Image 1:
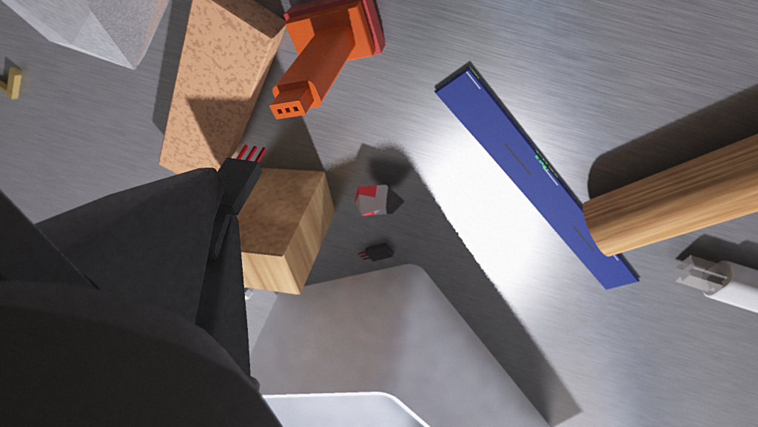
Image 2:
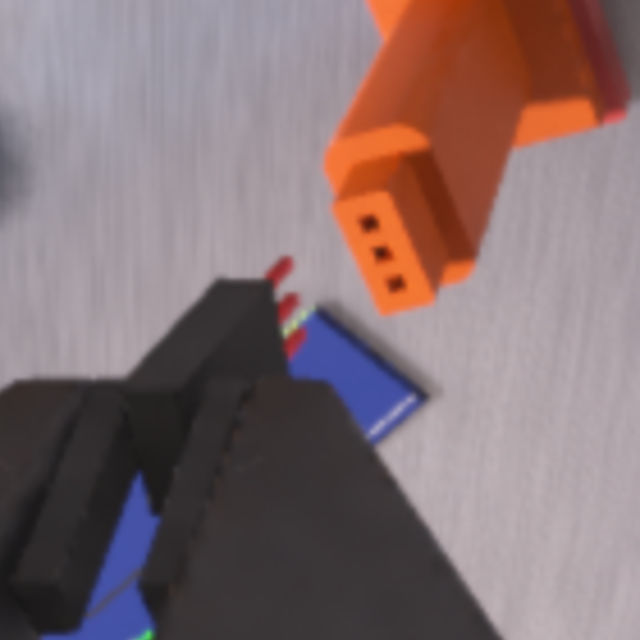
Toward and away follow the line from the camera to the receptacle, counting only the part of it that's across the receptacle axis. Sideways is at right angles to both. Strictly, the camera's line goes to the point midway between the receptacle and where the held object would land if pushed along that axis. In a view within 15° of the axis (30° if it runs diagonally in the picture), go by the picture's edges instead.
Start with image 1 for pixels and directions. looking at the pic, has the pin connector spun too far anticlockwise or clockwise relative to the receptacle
clockwise

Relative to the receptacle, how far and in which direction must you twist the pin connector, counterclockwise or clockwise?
Twist it 14° counterclockwise.

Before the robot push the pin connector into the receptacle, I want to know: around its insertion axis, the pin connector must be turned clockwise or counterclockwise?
Counterclockwise

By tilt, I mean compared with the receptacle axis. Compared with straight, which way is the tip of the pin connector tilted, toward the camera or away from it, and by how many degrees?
Toward the camera, 7°

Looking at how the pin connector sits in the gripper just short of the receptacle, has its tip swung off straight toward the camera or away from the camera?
Its tip has swung 7° toward the camera.

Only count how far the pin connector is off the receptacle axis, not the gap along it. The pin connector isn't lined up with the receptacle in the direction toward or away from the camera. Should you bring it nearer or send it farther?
Nearer

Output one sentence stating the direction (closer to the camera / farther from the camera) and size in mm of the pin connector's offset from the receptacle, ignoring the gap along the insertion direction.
The pin connector is 4.5 mm farther from the camera.

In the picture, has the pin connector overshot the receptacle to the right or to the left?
It has overshot to the left.
